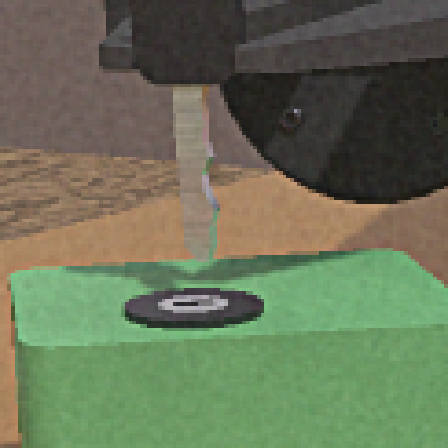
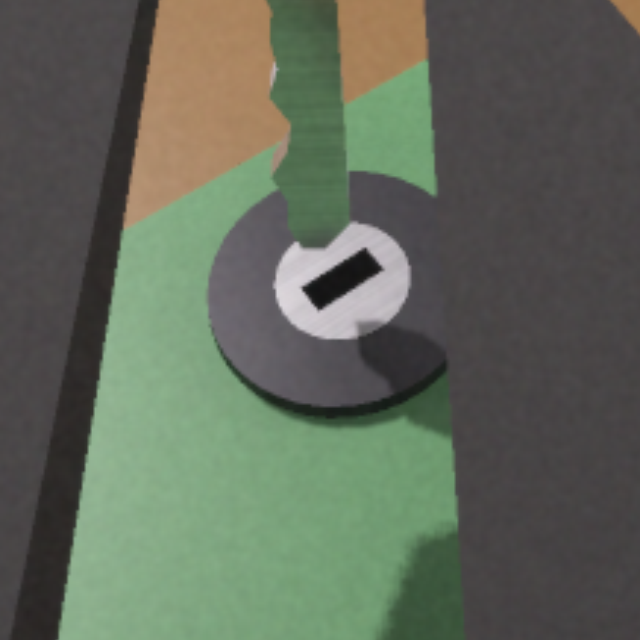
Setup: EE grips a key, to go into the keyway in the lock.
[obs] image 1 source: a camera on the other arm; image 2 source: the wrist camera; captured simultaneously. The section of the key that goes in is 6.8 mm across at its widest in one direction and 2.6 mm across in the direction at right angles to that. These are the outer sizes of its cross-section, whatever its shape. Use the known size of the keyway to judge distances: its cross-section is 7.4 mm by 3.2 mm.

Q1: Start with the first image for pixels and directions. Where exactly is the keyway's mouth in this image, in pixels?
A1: [193, 303]
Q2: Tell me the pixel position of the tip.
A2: [205, 259]
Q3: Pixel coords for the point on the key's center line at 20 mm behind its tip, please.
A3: [196, 145]
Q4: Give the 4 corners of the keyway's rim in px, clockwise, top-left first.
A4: [172, 302], [212, 300], [214, 304], [174, 306]
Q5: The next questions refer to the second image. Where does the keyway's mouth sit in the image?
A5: [342, 278]
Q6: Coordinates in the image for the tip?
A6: [314, 238]
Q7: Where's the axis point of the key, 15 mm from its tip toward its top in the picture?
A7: [304, 114]
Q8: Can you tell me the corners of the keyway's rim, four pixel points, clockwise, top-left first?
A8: [300, 288], [365, 247], [384, 269], [318, 312]
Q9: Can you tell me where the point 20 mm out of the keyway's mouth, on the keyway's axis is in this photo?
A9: [323, 133]
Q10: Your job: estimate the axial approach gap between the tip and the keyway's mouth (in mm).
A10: 7.8
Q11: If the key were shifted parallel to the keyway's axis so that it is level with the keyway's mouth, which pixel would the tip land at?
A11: [321, 291]
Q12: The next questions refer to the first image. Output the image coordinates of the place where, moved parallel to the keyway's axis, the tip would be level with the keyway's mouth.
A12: [205, 302]
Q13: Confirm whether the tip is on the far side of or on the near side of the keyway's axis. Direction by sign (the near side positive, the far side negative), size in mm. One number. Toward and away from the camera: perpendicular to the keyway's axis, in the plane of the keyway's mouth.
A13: -0.3
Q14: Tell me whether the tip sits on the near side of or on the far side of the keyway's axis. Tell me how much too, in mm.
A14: 0.3 mm to the far side
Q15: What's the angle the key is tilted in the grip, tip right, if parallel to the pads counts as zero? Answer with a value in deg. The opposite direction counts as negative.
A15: 2
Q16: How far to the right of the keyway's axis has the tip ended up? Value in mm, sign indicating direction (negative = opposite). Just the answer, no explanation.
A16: 2.3
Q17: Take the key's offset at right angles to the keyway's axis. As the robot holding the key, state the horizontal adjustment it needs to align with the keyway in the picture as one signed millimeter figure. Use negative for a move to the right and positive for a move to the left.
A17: +2.3 mm
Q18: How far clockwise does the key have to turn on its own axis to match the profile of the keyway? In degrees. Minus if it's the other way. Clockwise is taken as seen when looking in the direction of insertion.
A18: -34
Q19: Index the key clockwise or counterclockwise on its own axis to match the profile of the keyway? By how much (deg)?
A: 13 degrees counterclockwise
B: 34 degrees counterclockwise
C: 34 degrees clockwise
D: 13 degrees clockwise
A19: B
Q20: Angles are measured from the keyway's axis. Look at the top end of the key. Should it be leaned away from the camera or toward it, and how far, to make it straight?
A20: Away from the camera, 2 degrees
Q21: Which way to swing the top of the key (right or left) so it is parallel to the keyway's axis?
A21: Right
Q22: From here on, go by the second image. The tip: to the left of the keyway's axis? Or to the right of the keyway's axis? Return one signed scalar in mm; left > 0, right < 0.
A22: 2.1
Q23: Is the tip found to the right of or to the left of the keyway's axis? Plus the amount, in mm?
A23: 2.1 mm left
